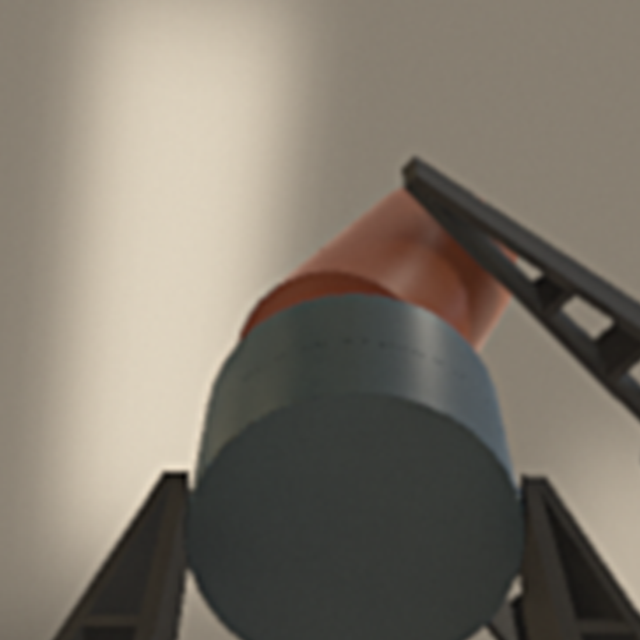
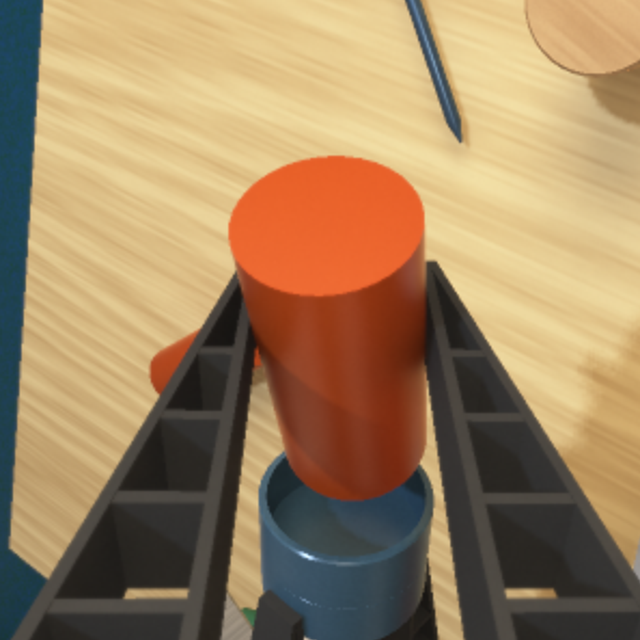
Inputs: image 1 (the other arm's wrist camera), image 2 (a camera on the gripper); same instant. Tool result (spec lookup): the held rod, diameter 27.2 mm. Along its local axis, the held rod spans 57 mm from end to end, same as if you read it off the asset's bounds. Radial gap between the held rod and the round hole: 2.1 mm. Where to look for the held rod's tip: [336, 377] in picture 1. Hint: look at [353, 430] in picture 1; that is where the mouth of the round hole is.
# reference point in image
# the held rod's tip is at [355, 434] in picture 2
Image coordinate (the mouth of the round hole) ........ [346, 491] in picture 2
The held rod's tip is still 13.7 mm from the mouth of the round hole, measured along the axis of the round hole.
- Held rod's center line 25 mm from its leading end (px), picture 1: [385, 320]
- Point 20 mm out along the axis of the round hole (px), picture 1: [351, 356]
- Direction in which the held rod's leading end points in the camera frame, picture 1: [-0.27, 0.40, -0.88]
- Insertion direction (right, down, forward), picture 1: [0.01, 0.52, -0.85]
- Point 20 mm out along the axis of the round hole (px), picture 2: [349, 414]
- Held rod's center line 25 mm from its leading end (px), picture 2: [344, 356]
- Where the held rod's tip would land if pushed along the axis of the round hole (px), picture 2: [353, 485]
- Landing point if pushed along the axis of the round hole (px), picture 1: [335, 430]
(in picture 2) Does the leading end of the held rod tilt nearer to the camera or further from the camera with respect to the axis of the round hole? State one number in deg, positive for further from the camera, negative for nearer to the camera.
17
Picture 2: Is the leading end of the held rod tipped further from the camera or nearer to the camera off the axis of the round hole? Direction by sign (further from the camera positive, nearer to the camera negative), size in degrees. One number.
17
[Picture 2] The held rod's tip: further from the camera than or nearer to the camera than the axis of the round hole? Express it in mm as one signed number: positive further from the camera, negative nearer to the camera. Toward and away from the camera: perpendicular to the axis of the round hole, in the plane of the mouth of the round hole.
1.6
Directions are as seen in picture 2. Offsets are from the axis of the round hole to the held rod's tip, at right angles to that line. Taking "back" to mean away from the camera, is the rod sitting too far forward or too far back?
too far back
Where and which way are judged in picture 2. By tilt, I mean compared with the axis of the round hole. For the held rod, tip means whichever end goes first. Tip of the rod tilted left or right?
Right
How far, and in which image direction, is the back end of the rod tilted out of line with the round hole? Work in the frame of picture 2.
5° to the left
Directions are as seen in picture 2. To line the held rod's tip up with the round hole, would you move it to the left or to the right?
Left
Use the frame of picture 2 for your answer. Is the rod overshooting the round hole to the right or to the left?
right
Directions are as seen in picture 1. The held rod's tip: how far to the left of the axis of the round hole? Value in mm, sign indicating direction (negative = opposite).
2.0
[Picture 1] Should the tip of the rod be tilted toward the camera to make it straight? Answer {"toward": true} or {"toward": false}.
{"toward": false}
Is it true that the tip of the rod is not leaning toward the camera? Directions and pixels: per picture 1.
No
